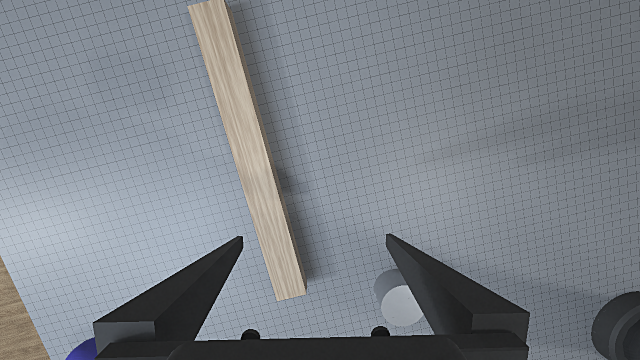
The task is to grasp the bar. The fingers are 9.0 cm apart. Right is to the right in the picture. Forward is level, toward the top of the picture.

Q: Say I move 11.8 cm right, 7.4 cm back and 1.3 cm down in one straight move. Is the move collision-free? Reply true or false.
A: true

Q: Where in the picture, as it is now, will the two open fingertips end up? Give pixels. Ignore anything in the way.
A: (414, 327) and (533, 324)

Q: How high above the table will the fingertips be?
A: 8.3 cm

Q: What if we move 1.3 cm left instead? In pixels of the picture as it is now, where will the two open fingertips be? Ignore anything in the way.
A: (222, 241) and (365, 239)

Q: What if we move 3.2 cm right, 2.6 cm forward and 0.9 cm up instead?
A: (292, 205) and (446, 203)

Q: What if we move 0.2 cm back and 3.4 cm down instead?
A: (255, 226) and (373, 224)

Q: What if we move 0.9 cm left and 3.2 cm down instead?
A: (242, 224) and (361, 222)

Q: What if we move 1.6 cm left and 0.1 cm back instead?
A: (217, 243) and (360, 241)

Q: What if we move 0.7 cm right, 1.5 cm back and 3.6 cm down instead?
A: (265, 241) and (380, 239)

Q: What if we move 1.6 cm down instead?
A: (249, 232) and (379, 230)

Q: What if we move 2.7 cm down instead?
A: (253, 226) and (375, 225)
